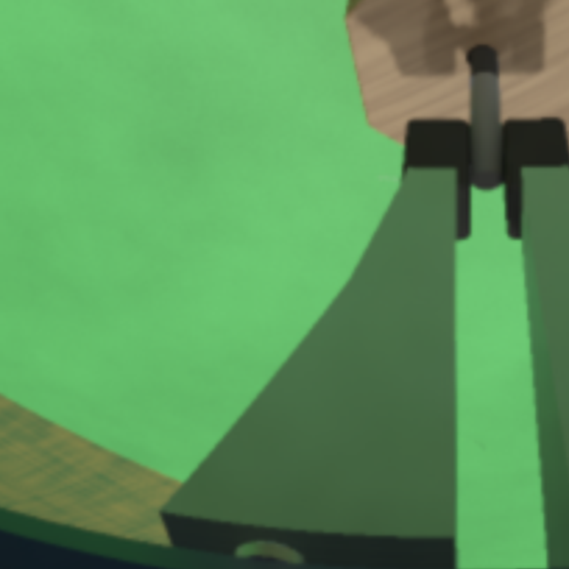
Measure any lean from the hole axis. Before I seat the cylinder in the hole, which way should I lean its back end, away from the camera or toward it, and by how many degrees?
Toward the camera, by 10 degrees.

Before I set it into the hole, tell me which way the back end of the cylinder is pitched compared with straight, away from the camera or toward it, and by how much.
Away from the camera by 10°

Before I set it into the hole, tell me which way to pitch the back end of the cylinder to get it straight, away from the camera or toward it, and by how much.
Toward the camera by 10°

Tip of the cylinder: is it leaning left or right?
Right.
